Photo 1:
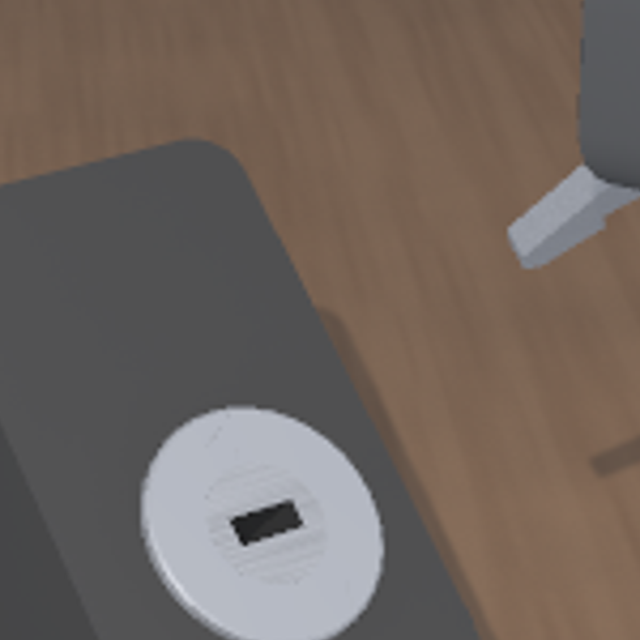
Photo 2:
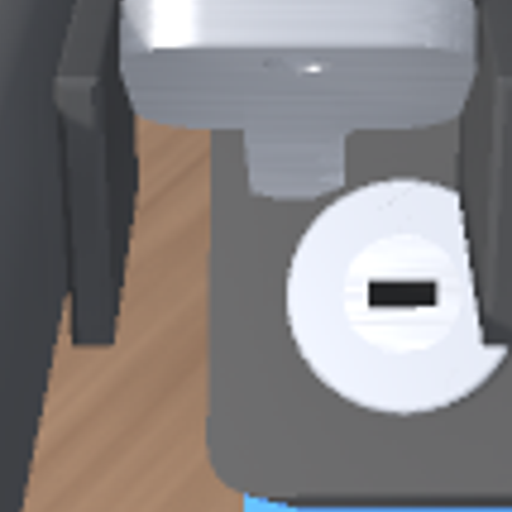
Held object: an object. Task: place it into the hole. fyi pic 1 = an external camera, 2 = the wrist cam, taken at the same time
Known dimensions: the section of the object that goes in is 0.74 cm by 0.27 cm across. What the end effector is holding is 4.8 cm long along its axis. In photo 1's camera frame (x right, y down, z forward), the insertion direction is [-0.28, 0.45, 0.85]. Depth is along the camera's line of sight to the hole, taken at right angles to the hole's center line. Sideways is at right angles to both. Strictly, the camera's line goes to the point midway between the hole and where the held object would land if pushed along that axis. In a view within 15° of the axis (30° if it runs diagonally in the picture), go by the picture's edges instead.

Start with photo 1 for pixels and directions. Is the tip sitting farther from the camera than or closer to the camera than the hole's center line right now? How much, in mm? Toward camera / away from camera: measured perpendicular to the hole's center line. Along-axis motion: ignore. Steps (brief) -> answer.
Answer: Tip at (526, 253), hole at (267, 522)
Gap along the axis ≈ 61.6 mm
Pushed straight in, it lands at (235, 532)
Its miss has a component of 29.7 px closer to the camera
Scale that way ≈ 8.19 px/mm
Offset = 29.7 / 8.19 = 3.6 mm
Answer: 3.6 mm closer
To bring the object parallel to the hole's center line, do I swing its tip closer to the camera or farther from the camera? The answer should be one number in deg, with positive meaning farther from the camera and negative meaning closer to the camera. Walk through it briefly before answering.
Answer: If it were straight, the object would be seen about 41° from end-on
It's seen about 48° from end-on
Its tail end leans 48 - 41 = 7° farther from the camera, so its tip points closer to the camera
Answer: +7
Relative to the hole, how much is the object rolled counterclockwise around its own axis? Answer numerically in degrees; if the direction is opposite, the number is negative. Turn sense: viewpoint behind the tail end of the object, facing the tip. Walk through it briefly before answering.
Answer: Across its tip, its midline runs from (518, 239) to (533, 267)
Matched to the hole, that would run from (518, 239) to (533, 267)
So it's rolled about 0°
Answer: 0
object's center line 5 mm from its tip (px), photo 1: (562, 223)
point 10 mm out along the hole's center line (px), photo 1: (307, 484)
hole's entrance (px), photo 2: (402, 293)
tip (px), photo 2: (297, 183)
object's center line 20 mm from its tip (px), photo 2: (297, 126)
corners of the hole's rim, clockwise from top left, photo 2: (367, 280), (436, 279), (437, 307), (367, 308)
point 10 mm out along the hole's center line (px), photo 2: (395, 280)
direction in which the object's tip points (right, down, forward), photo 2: [0.00, 0.27, 0.96]
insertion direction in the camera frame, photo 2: [0.13, 0.28, 0.95]
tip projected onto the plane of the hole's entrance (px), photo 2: (367, 293)
